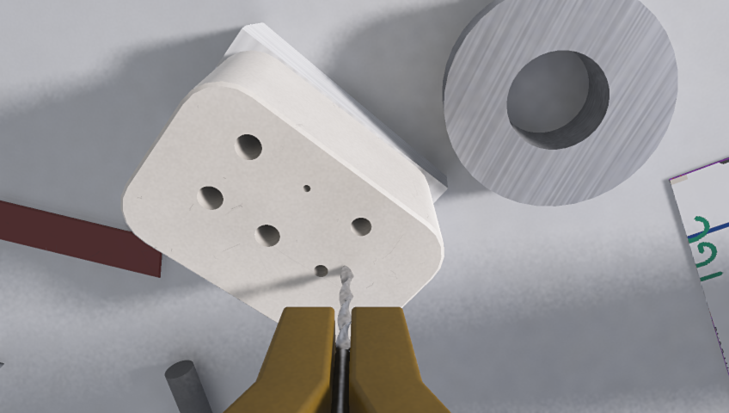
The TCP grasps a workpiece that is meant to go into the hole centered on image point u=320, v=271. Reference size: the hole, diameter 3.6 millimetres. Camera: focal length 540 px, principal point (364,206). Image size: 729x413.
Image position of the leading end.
(347,270)
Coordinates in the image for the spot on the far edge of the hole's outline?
(320,277)
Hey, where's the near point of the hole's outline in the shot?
(321,264)
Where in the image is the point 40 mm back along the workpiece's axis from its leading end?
(341,393)
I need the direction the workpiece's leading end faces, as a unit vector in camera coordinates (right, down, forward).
[0.00, -0.45, 0.90]
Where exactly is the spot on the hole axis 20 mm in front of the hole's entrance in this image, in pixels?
(314,323)
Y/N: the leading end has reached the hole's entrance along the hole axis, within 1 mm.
yes
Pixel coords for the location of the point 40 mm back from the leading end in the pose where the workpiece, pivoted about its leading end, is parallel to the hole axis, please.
(341,393)
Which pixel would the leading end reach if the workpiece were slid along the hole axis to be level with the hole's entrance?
(347,270)
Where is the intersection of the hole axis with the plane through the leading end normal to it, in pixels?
(320,271)
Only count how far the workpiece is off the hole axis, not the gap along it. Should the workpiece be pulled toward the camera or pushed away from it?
pushed
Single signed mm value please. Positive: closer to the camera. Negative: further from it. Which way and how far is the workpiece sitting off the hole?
1.0
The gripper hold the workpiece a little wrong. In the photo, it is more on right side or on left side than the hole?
Right side
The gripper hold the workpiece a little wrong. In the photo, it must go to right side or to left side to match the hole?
Left side
